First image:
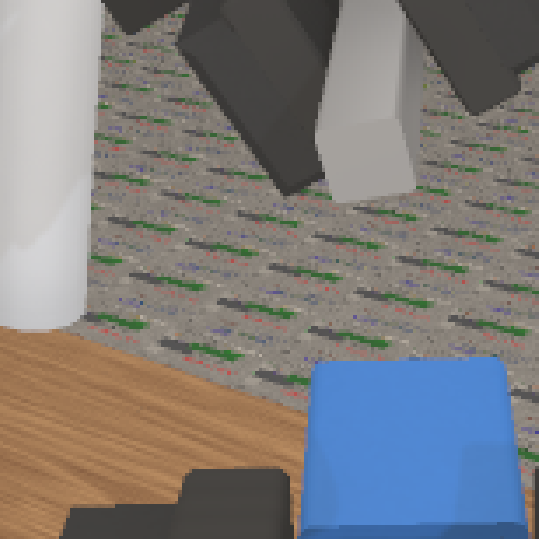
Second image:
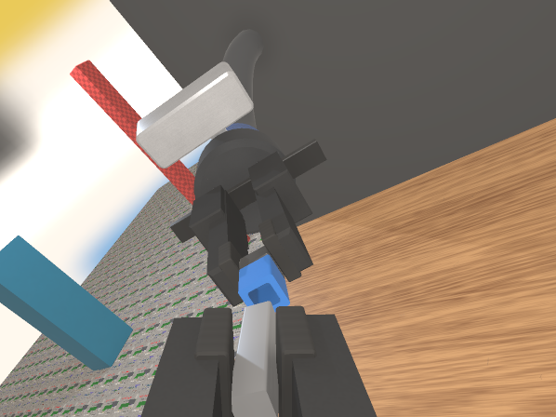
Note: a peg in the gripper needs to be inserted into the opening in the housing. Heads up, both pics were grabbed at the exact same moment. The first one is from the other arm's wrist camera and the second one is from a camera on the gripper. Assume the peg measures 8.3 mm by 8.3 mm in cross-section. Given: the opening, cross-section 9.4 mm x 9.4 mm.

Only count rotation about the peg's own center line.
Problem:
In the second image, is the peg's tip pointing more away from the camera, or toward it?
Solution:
Away
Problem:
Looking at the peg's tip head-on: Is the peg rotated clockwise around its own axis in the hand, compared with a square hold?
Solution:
Yes
